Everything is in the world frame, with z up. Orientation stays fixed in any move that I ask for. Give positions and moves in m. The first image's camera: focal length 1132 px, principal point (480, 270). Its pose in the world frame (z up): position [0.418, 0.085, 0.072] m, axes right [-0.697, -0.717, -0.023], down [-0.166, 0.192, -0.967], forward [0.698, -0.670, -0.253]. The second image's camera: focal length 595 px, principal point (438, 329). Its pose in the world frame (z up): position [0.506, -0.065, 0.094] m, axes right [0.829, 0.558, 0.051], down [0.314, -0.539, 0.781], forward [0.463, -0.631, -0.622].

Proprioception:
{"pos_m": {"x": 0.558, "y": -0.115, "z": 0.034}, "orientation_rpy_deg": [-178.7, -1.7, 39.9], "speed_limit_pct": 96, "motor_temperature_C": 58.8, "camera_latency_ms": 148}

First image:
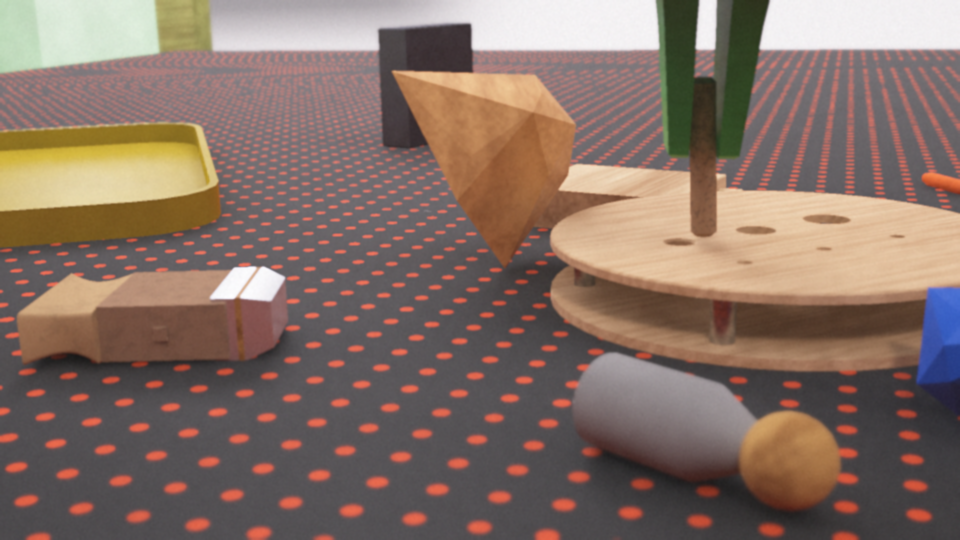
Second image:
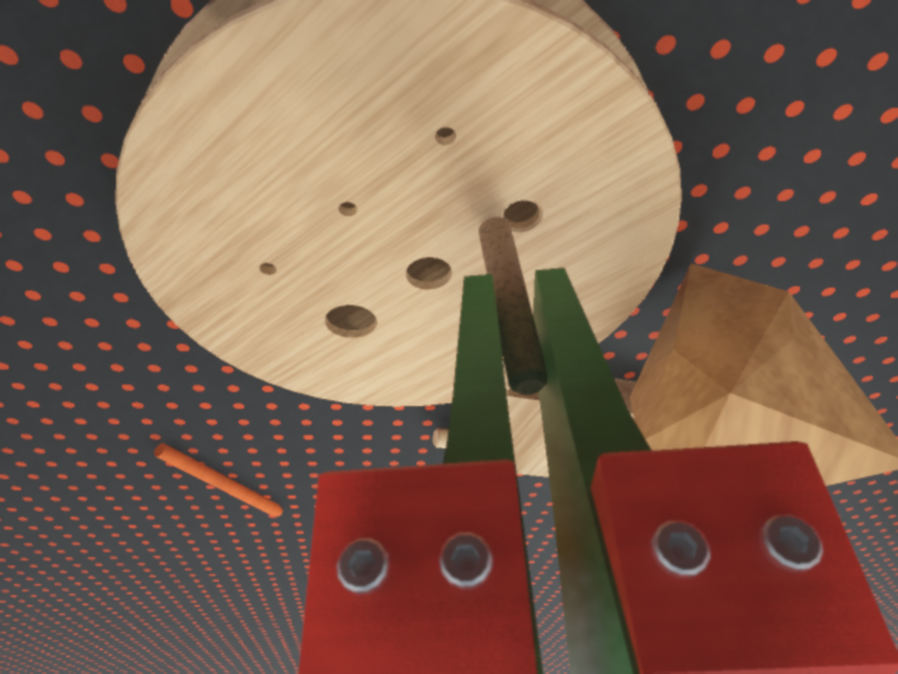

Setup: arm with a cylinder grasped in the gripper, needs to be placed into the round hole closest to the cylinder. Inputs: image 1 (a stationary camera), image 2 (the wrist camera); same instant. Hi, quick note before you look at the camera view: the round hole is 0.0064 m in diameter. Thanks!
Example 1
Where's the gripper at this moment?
{"x": 0.558, "y": -0.115, "z": 0.034}

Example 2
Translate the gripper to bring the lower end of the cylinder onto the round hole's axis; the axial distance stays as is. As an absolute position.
{"x": 0.562, "y": -0.112, "z": 0.034}

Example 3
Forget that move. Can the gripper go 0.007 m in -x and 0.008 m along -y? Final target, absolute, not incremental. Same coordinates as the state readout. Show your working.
Now at {"x": 0.558, "y": -0.115, "z": 0.034}
Move by {"x": -0.007, "y": -0.008, "z": 0.000}
x: 0.558 - 0.007 = 0.551
y: -0.115 - 0.008 = -0.123
z: 0.034 + 0.000 = 0.034
Final answer: {"x": 0.551, "y": -0.123, "z": 0.034}
